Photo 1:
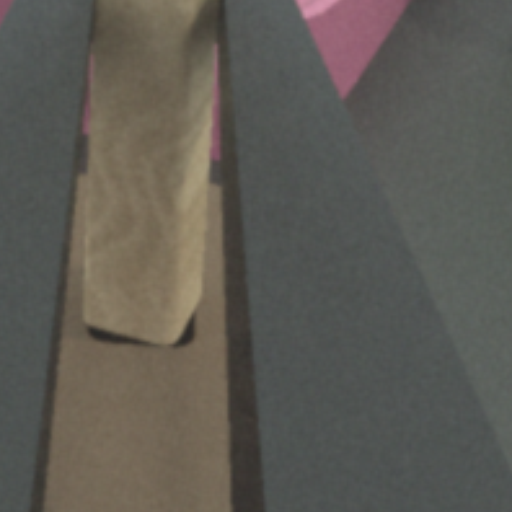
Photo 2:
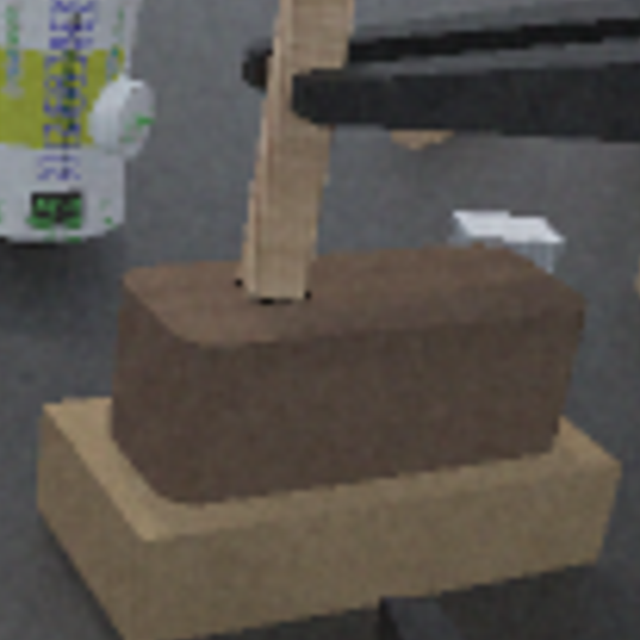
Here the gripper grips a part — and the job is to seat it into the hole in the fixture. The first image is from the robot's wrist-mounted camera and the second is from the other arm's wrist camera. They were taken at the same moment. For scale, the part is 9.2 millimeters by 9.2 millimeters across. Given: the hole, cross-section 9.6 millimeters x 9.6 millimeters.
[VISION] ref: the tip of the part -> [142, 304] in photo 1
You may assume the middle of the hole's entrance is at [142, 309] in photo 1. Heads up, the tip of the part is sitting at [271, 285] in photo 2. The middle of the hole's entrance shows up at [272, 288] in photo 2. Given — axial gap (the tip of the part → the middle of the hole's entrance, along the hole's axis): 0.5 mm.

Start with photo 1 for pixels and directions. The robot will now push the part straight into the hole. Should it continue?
No. Twist the part 19 degrees anticlockwise, as seen from its top. Then push it straight in.

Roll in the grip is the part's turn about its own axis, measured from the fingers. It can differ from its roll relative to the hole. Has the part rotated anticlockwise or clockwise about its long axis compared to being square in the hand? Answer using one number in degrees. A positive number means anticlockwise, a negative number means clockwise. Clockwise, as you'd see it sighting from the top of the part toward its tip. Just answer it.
-19
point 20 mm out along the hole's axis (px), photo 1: [156, 123]
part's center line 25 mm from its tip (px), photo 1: [154, 70]
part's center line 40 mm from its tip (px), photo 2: [312, 27]
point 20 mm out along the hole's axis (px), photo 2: [289, 162]
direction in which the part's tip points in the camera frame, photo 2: [-0.11, 0.88, 0.47]
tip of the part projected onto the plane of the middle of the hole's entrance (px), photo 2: [271, 288]
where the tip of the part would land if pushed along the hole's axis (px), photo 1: [142, 309]

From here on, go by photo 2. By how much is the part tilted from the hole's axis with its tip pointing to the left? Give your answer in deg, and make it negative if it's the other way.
1
